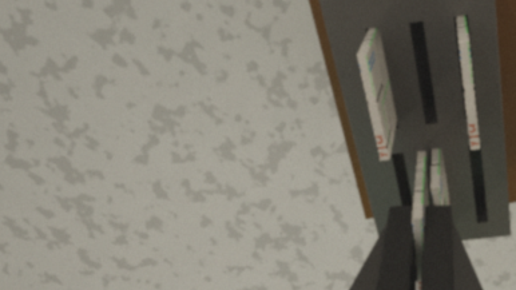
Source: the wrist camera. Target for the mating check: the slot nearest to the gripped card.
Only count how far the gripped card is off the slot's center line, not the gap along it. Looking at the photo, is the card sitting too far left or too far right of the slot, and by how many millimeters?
Too far right, 5.2 mm
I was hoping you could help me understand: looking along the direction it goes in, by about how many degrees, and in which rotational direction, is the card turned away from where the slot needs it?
6° clockwise
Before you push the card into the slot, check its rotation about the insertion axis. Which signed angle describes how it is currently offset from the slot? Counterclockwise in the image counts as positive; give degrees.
-6°
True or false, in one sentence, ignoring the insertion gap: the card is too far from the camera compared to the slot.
False, it is not too far from the camera.
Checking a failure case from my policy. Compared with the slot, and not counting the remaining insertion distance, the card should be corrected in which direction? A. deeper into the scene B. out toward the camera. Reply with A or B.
A
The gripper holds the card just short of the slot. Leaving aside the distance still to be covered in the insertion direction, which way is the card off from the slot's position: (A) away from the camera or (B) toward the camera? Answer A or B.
B
